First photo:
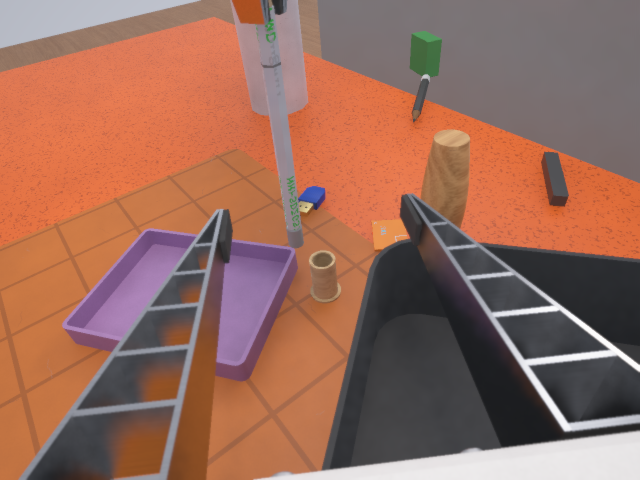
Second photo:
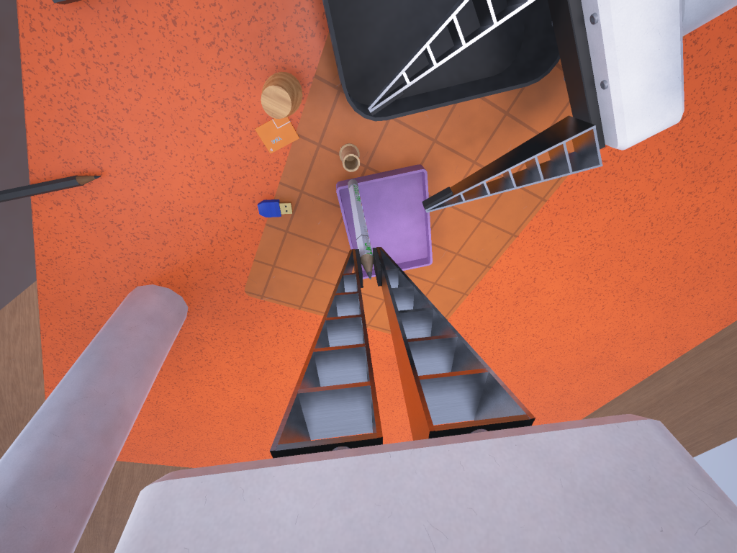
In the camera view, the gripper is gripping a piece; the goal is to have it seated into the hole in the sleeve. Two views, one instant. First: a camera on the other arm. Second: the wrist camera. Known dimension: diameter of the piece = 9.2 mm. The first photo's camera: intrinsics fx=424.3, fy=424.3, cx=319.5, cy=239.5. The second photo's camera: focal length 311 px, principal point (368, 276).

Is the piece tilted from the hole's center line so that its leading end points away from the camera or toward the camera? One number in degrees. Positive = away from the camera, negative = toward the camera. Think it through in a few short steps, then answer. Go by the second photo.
Leading end at (352, 183)
50 mm back along its center line: (356, 205)
If it were straight, that would be at (356, 206)
The difference has a component of 1.1 px toward the camera
At about 1.18 px/mm, that's 1.1 / 1.18 = 0.9 mm
Its tail end leans asin(0.9 / 50) = 1° that way, so its leading end points away from the camera
=> 1
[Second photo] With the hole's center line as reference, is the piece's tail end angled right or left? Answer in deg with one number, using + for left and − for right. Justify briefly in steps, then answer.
Leading end at (352, 183)
50 mm back along its center line: (356, 205)
If it were straight, that would be at (356, 206)
The difference has a component of 0.0 px left
At about 1.27 px/mm, that's 0.0 / 1.27 = 0.0 mm
Its tail end leans asin(0.0 / 50) = 0° that way
=> 0
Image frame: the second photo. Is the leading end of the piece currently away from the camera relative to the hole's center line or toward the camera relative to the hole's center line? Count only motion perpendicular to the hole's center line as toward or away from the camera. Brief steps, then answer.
The second photo: leading end at (352, 183), hole at (351, 163)
The first photo: leading end at (296, 244), hole at (322, 259)
Let g be the gap along the axis, d the offset away from the second photo's camera, and s the offset to the right in the second photo
s ≈ -2.3 mm
In the second photo it looks 17.7 mm out along the axis: 0.29 g + 0.96 d + 0.01 s = 17.7
In the first photo it looks 10.8 mm out along the axis: 0.72 g + 0.25 d - 0.65 s = 10.8
Solving: g = 7.3 mm, d = 16.3 mm
=> away
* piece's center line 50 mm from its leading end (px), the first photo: (286, 174)
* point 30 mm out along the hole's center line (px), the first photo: (317, 220)
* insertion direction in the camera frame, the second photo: [-0.11, -0.60, 0.80]
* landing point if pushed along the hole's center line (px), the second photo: (352, 181)
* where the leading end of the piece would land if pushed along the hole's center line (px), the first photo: (297, 253)
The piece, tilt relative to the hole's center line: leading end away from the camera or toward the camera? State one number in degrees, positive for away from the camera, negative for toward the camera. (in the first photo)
0
